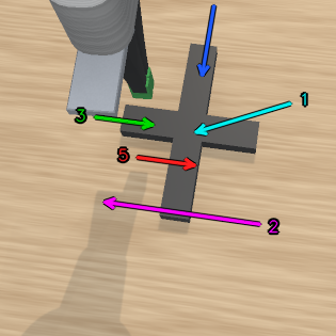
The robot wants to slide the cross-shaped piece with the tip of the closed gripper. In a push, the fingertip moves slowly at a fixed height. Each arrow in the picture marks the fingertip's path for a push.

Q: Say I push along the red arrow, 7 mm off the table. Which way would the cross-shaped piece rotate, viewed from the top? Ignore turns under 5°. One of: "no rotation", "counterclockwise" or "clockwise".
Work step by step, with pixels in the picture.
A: The push goes from (137, 157) to (194, 165).
In the picture, it goes mostly right.
The center of mass is at (190, 129).
The push's line passes below the center of mass.
Pushing right, below the center of mass, turns it counterclockwise.
Answer: counterclockwise
